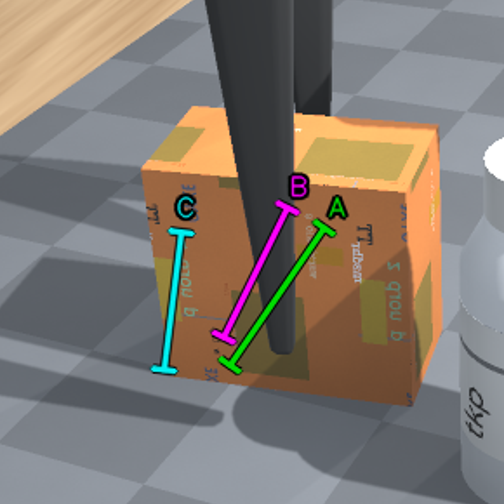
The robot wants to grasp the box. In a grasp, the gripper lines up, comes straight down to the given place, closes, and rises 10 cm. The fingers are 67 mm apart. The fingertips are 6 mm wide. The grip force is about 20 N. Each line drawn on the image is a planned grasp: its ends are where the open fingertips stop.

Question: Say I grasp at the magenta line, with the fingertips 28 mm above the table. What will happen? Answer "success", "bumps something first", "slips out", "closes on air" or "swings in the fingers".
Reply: success
